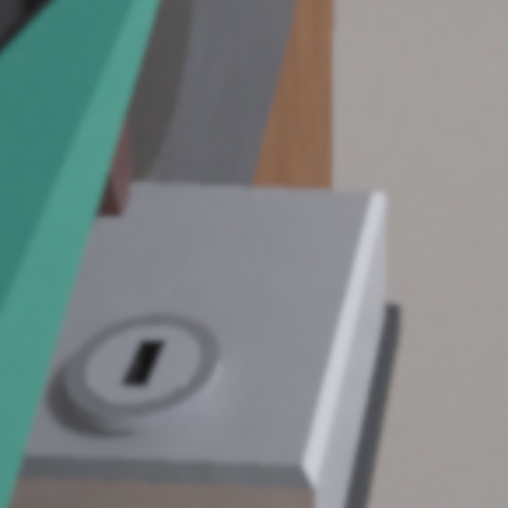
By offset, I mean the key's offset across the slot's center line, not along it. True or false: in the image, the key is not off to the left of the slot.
False
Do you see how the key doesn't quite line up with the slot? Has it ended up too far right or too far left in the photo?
It's ended up too far left.
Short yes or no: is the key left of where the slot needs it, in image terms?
Yes
